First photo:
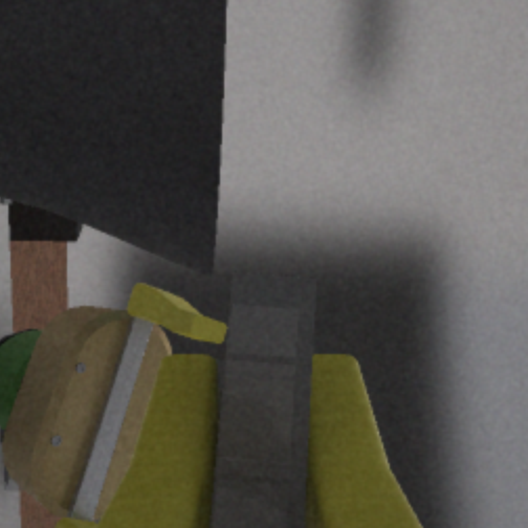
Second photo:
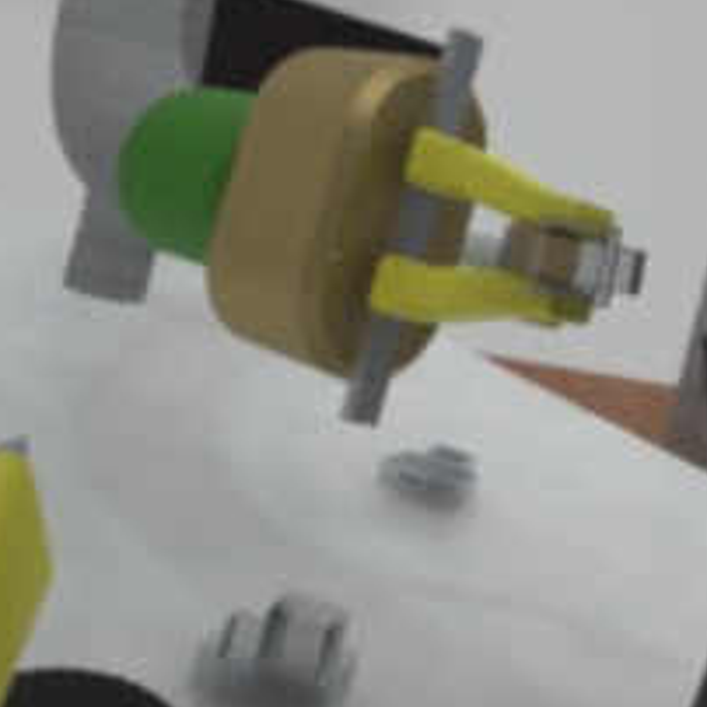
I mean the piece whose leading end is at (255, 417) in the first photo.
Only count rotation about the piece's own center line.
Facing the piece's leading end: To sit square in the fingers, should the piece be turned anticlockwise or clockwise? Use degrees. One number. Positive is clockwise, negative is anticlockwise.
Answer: 4
